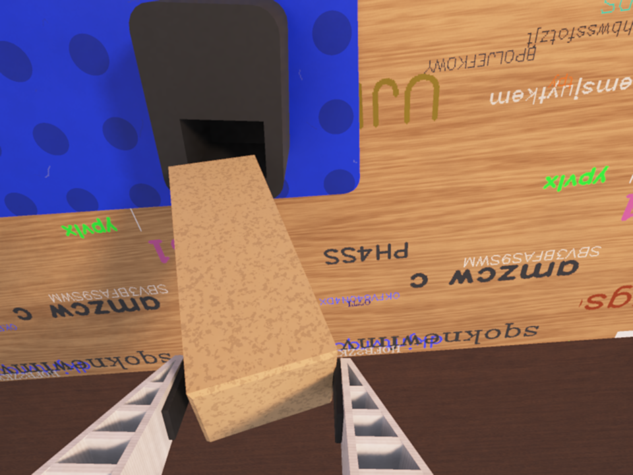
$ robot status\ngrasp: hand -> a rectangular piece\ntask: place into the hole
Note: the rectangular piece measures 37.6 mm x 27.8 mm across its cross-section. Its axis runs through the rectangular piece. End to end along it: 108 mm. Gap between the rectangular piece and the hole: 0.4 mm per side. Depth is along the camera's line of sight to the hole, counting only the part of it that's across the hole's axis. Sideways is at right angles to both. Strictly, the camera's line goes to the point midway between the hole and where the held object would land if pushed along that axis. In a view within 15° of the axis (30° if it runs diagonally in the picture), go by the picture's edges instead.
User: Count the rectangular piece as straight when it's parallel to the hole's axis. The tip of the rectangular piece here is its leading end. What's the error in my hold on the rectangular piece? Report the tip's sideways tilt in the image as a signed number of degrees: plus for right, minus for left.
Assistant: -19°
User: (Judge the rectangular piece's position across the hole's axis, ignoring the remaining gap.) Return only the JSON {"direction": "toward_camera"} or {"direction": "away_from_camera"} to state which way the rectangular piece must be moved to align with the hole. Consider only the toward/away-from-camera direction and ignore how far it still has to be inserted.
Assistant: {"direction": "toward_camera"}
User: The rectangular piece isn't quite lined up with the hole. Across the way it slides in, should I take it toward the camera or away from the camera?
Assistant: toward
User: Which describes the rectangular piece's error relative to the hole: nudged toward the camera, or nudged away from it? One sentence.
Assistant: It's nudged away from the camera.
